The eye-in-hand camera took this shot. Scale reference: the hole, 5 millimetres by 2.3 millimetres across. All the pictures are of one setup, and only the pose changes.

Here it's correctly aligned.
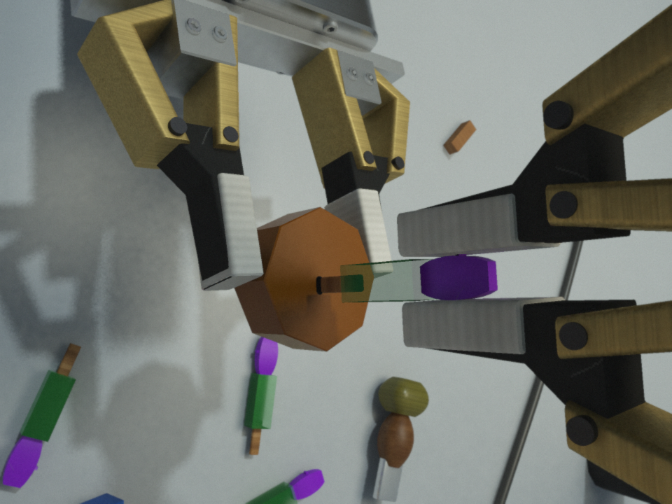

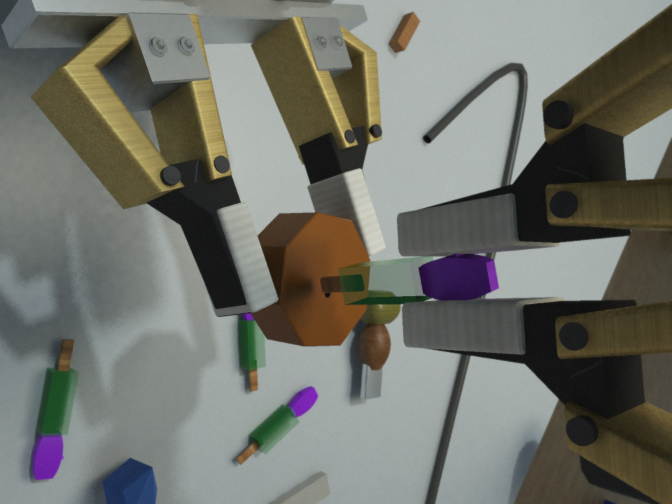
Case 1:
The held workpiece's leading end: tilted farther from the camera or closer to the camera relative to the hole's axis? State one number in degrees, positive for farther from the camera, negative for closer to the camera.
8
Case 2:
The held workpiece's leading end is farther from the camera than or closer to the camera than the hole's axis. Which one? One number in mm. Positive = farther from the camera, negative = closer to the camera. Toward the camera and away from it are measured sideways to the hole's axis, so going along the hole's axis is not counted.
-5.6
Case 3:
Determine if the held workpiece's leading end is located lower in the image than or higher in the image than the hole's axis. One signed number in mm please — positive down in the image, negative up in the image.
-1.1
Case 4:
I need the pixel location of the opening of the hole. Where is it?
[327, 289]
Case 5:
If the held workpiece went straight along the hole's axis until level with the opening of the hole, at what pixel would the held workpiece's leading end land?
[314, 284]
